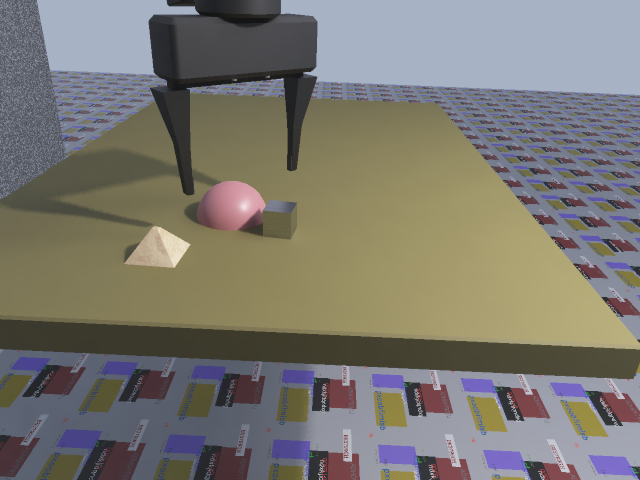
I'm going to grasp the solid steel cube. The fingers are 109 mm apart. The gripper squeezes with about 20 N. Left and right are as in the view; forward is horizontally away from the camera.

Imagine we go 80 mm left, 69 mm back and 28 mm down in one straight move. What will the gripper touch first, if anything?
The dome
